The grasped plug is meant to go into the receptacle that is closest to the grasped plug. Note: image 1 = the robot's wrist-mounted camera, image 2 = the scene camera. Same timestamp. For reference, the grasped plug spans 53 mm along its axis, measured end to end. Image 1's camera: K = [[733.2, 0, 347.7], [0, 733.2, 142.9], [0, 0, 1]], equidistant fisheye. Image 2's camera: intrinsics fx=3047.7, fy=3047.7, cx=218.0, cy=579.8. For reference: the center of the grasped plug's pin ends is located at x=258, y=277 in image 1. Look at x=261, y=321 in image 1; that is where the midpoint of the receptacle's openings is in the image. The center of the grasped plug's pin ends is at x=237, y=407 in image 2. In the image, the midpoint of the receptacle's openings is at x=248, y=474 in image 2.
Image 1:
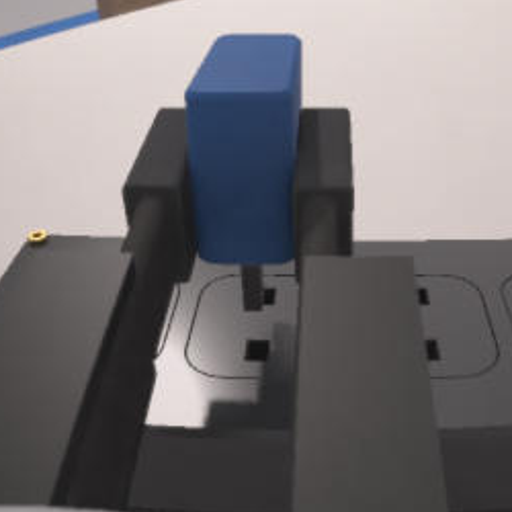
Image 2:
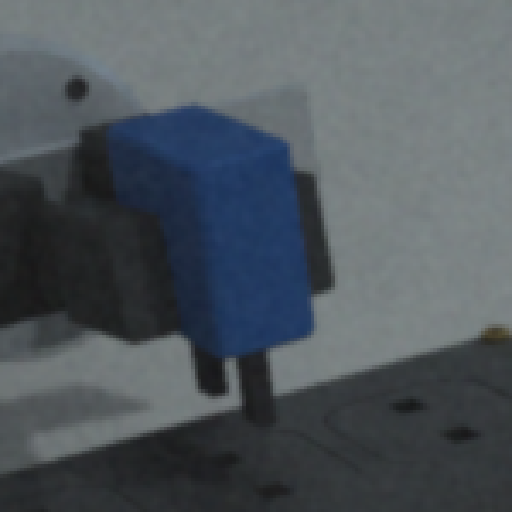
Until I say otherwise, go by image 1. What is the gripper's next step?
It's lined up and straight, so guide it straight in.

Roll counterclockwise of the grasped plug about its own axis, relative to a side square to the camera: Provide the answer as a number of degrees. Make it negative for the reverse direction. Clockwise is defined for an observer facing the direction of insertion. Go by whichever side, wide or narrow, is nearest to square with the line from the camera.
-7

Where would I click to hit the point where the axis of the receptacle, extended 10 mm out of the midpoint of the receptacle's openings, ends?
x=259, y=288

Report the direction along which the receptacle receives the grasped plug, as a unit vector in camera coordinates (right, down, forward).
[-0.01, 0.92, 0.39]

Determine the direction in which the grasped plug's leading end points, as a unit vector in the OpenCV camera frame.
[-0.01, 0.92, 0.39]

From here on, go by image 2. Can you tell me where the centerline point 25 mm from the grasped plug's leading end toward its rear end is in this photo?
x=217, y=279

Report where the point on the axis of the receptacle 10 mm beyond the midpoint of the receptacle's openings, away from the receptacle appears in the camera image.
x=240, y=424

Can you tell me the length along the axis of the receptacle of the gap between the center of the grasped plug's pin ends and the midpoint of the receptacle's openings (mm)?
13.3

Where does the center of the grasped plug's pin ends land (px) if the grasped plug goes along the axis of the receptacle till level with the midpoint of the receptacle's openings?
x=247, y=474

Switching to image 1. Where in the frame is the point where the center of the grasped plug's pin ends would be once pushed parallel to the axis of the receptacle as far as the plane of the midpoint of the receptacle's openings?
x=261, y=322

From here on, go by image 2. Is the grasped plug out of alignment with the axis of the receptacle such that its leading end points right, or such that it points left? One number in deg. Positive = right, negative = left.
0
